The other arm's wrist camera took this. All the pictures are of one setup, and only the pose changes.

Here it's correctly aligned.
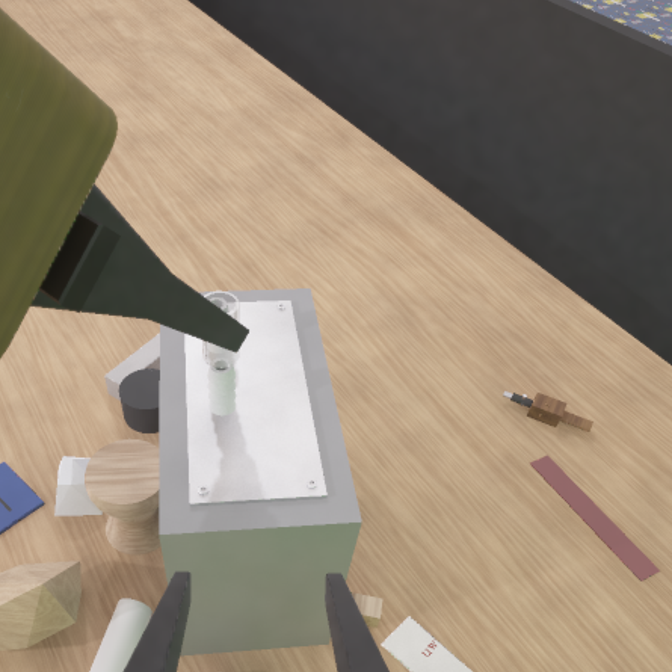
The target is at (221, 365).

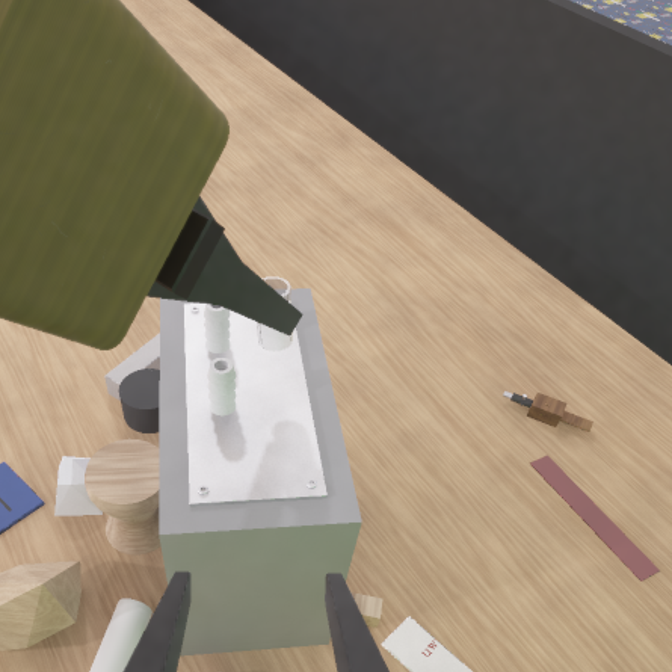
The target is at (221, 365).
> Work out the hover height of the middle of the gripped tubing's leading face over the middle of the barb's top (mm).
2 mm

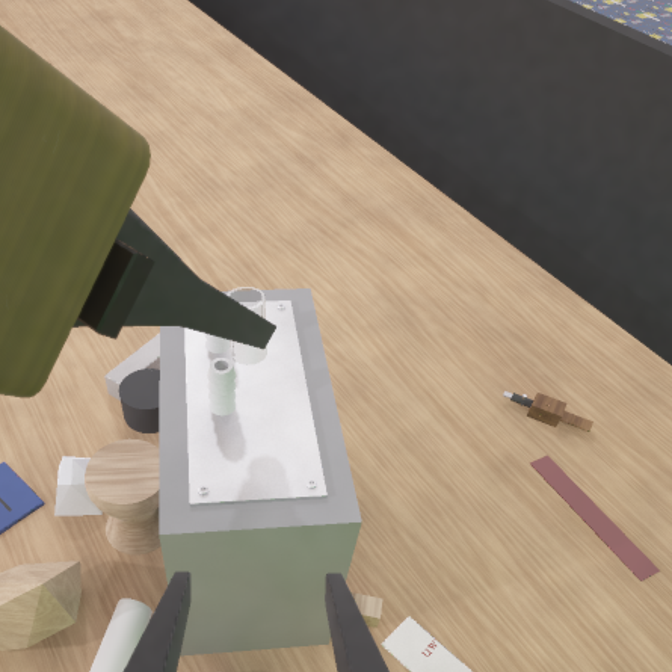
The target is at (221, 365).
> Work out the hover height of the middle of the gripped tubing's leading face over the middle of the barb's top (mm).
7 mm

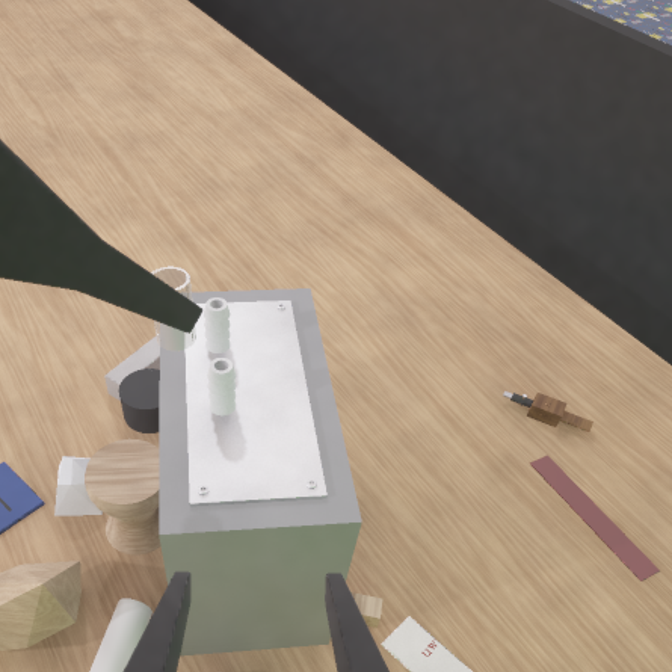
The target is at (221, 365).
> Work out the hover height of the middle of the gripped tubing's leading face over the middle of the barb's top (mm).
21 mm
